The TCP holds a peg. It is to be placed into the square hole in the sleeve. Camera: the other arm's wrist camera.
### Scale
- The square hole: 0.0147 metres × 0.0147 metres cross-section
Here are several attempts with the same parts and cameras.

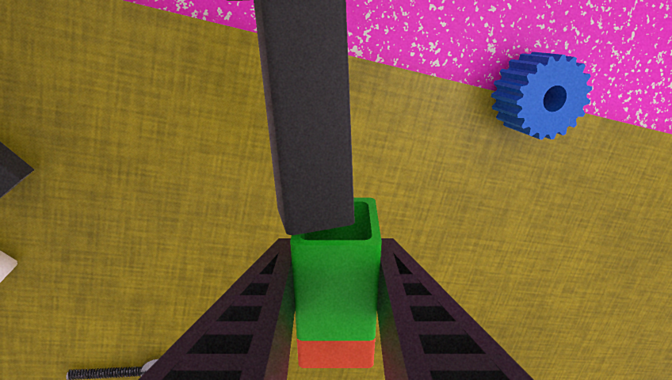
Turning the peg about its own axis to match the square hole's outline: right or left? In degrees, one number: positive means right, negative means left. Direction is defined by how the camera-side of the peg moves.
-15
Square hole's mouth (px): [335, 219]

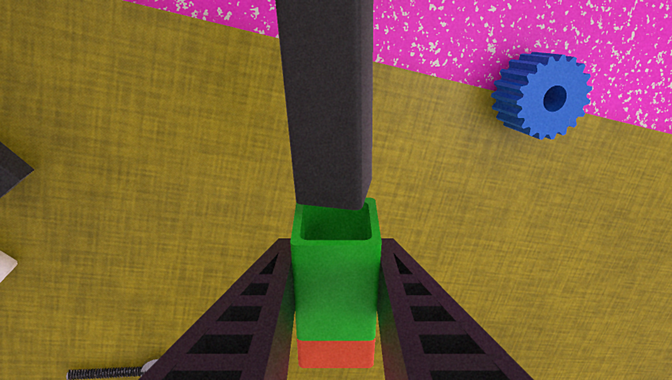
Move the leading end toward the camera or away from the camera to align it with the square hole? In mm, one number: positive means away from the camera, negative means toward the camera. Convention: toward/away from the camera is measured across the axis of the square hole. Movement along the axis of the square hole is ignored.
-4.3
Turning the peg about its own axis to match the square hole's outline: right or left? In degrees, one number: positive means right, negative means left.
14
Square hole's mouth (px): [335, 219]

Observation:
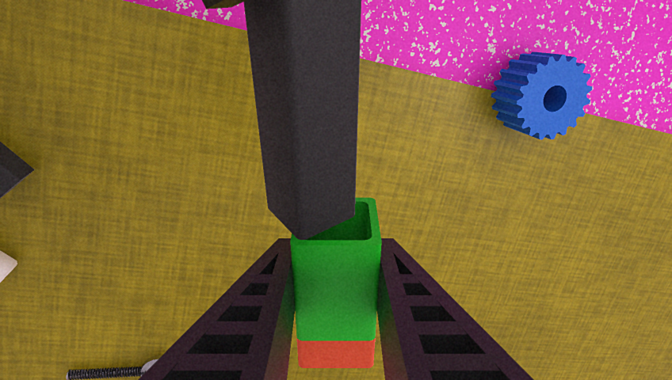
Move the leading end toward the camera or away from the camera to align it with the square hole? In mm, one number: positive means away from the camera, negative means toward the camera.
-0.6
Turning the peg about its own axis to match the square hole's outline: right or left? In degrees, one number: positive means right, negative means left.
-36
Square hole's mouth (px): [335, 219]

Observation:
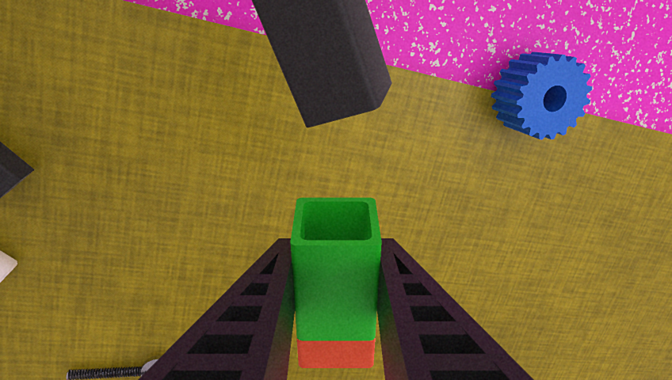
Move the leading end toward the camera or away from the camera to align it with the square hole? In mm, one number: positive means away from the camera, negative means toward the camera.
0.8
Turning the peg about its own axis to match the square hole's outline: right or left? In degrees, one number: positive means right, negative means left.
16
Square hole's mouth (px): [335, 219]

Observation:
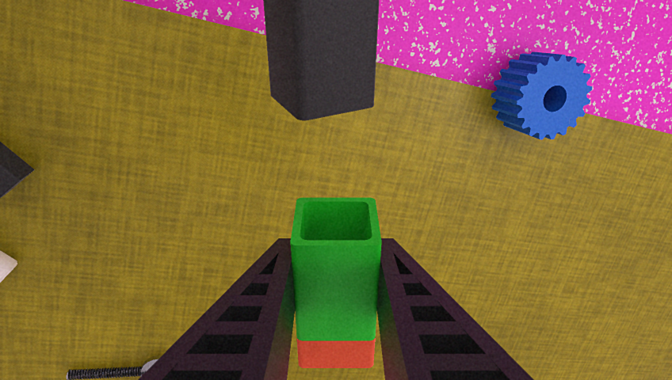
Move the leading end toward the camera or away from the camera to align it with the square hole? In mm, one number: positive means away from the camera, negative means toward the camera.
3.9
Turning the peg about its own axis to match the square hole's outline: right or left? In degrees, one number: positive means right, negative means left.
-27
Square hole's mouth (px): [335, 219]

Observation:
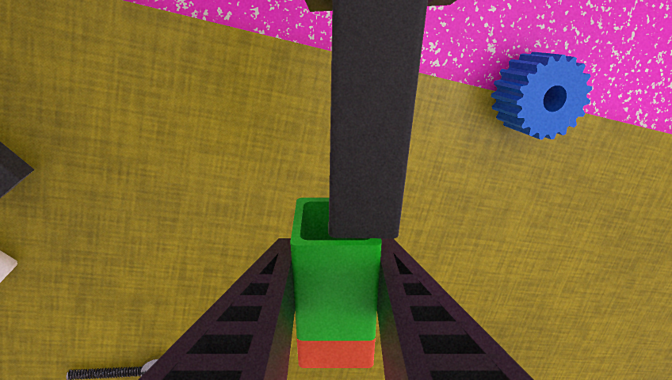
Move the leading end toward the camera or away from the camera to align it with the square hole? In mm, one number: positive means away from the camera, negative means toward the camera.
0.0
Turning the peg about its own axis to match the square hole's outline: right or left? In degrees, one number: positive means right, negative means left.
0
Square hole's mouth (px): [335, 219]

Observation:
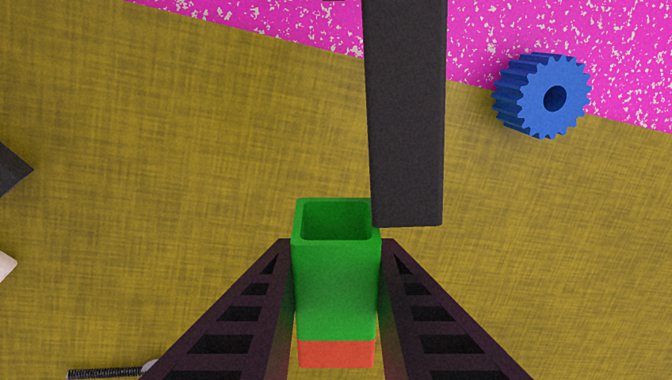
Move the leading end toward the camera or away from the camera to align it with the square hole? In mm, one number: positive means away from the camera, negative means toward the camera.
-2.4
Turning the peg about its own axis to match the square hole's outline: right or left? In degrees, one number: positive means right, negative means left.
4
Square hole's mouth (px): [335, 219]

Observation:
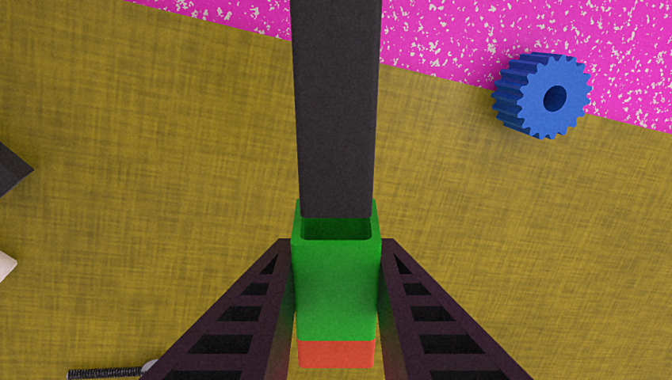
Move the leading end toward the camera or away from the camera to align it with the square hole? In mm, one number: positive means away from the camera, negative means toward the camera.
0.0
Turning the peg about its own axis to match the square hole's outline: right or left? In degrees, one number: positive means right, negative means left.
0
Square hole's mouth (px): [335, 219]
